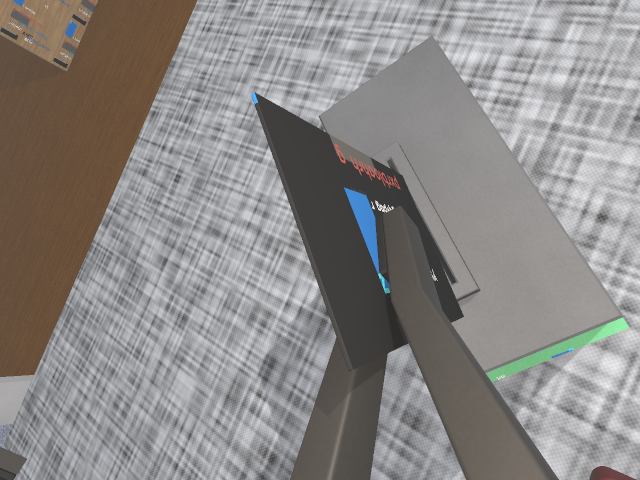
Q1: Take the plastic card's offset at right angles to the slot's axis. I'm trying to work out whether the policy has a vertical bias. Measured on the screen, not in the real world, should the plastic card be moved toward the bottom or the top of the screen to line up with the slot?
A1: Top
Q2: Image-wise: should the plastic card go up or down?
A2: Up
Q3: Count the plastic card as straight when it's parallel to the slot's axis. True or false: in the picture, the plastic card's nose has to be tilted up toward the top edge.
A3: False
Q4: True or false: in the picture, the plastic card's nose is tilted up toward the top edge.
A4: True
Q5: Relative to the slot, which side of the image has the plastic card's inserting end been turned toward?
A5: Right
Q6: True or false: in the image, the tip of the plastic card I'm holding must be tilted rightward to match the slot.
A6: False
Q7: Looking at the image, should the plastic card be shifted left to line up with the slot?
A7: Yes
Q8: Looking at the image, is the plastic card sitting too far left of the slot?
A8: No
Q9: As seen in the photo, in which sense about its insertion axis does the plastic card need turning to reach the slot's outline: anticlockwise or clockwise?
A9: anticlockwise
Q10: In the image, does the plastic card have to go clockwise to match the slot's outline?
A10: No.
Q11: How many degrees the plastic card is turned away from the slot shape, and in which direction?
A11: 5° clockwise
